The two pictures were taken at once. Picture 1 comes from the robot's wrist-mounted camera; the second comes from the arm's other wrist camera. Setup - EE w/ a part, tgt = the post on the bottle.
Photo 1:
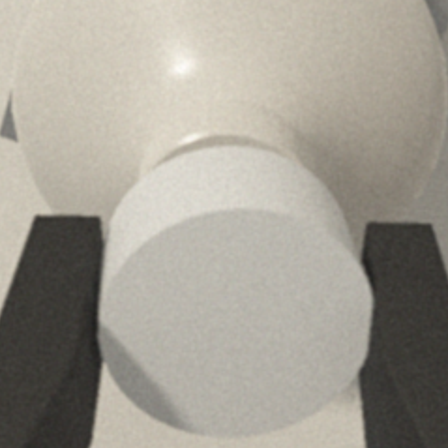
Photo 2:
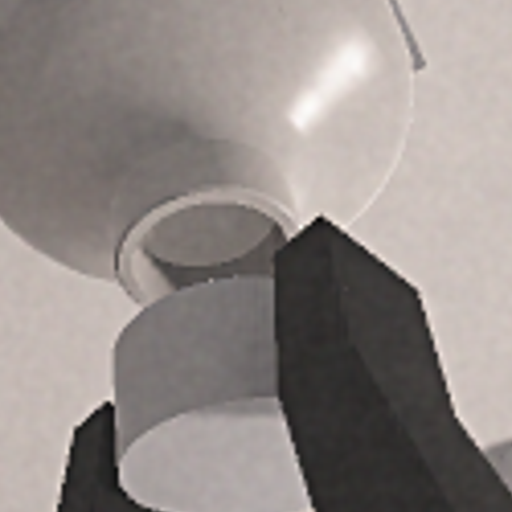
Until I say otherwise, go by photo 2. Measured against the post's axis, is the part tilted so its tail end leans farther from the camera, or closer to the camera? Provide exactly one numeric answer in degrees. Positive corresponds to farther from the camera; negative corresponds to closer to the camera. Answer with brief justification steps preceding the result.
If it were straight, the part would be seen about 51° from end-on
It's seen about 57° from end-on
Its tail end leans 57 - 51 = 6° farther from the camera, so its leading end points closer to the camera
Answer: 6
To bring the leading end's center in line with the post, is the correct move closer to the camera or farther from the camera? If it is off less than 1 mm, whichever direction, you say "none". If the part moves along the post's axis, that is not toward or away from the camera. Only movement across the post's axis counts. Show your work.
Photo 2: leading end at (236, 352), post at (211, 261)
Photo 1: leading end at (227, 259), post at (226, 215)
Let g be the gap along the axis, d the offset away from photo 2's camera, and s the offset to the right in photo 2
s ≈ 1.4 mm
In photo 2 it looks 12.3 mm out along the axis: 0.71 g + 0.7 d = 12.3
In photo 1 it looks 5.8 mm out along the axis: 0.51 g - 0.64 d - 0.58 s = 5.8
Solving: g = 15.4 mm, d = 1.9 mm
Answer: Closer
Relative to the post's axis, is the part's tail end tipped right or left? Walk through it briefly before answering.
Leading end at (236, 352)
10 mm back along its center line: (244, 417)
If it were straight, that would be at (246, 413)
The difference has a component of 2.4 px left
At about 7.97 px/mm, that's 2.4 / 7.97 = 0.3 mm
Its tail end leans asin(0.3 / 10) = 2° that way, so its leading end points right
Answer: Left
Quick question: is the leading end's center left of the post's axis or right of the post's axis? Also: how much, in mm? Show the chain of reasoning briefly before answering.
Leading end at (236, 352), post at (211, 261)
Gap along the axis ≈ 15.4 mm
Pushed straight on, it lands at (222, 268)
Its miss has a component of 10.1 px right
Scale that way ≈ 7.14 px/mm
Offset = 10.1 / 7.14 = 1.4 mm
Answer: 1.4 mm right
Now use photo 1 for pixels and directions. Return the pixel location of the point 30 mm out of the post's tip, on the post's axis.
(222, 341)
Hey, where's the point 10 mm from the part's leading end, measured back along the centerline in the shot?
(233, 300)
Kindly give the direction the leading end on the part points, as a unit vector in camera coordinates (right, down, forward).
[-0.09, -0.55, 0.83]
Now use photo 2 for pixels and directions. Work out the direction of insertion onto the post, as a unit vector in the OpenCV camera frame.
[-0.13, -0.81, 0.58]
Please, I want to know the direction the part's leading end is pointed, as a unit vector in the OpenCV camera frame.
[-0.11, -0.86, 0.49]
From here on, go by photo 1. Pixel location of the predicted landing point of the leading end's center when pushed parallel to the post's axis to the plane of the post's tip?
(228, 201)
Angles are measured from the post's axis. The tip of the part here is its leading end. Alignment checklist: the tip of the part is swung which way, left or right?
left
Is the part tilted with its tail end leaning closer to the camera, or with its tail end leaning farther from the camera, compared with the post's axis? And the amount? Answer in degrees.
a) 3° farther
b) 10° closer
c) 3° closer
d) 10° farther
c
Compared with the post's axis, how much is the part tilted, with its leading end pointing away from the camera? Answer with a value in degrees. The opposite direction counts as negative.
3
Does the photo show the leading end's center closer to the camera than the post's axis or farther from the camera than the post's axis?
Closer
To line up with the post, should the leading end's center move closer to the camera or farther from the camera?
Farther
